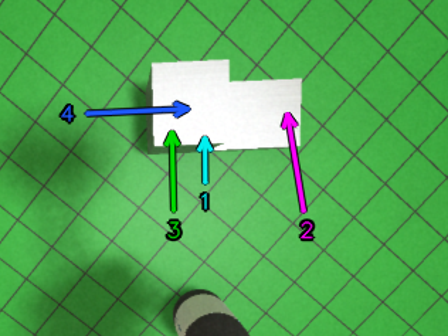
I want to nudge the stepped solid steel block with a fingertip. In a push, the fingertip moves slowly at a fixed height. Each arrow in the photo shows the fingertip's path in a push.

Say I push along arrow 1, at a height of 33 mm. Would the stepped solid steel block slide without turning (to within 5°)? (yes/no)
yes
